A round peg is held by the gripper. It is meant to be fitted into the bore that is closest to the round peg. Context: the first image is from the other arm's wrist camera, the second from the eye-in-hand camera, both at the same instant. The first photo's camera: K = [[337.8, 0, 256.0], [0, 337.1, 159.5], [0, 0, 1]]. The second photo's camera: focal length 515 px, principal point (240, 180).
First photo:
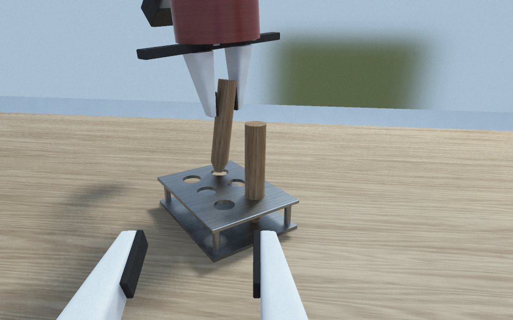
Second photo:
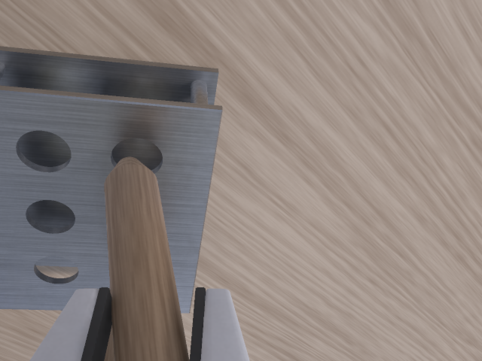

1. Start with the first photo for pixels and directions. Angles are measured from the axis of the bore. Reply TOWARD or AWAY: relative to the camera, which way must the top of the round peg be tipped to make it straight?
TOWARD
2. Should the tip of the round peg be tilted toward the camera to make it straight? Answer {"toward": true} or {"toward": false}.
{"toward": false}
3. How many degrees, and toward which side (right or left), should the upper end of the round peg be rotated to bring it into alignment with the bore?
7° to the left
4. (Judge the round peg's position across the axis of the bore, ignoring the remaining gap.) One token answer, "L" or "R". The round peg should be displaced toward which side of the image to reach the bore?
R
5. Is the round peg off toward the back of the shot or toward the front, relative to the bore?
Toward the front
